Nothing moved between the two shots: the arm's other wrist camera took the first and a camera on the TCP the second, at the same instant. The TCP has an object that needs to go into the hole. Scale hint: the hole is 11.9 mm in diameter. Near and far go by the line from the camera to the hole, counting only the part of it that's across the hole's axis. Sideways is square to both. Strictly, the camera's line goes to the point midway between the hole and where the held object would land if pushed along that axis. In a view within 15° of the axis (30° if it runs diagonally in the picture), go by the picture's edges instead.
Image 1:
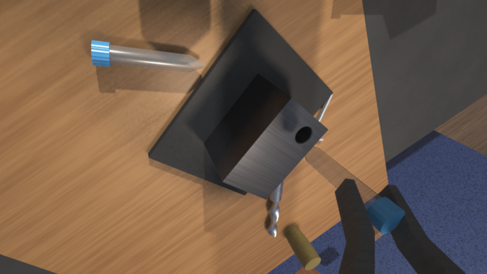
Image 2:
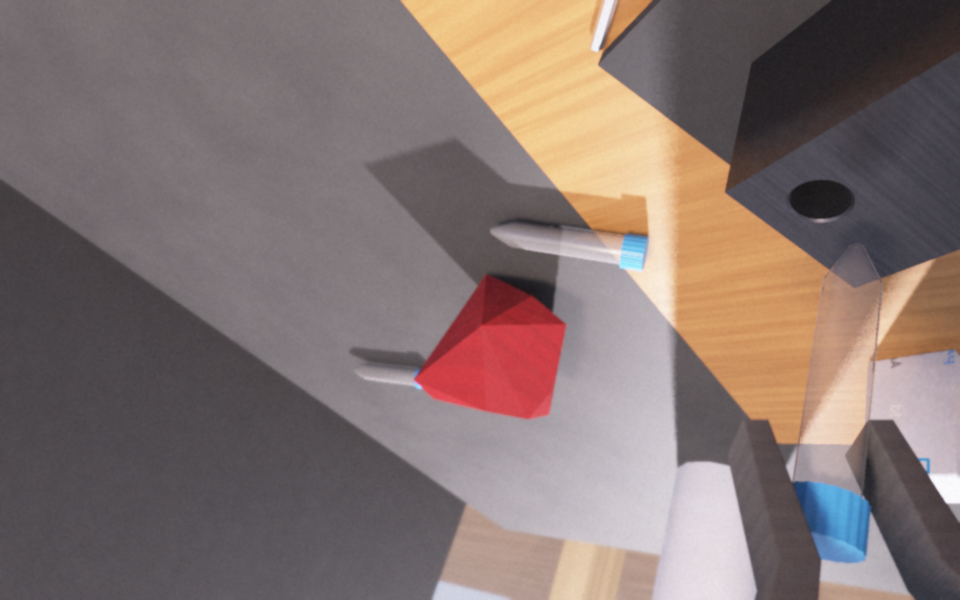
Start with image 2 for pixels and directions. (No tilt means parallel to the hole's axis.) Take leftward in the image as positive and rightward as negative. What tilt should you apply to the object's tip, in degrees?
2°

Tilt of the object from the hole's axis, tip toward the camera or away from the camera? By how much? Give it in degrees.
toward, 1 degree

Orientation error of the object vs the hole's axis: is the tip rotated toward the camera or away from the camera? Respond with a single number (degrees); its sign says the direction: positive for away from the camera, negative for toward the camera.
-1
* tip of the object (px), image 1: (303, 146)
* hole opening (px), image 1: (303, 135)
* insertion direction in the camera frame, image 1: [-0.37, -0.50, 0.78]
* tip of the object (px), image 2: (856, 247)
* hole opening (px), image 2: (820, 201)
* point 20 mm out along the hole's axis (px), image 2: (811, 276)
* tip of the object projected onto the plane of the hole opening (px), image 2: (859, 206)
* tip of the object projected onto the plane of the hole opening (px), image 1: (293, 137)

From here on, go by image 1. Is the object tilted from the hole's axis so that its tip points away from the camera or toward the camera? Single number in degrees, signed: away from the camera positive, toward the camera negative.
0

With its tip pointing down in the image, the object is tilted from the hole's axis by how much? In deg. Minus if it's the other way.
+2

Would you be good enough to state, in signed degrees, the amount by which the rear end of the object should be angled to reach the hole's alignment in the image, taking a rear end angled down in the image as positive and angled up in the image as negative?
+2°

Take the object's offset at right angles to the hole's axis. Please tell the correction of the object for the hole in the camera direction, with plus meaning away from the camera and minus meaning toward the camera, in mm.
+5.3 mm

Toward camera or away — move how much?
5.3 mm away from the camera.
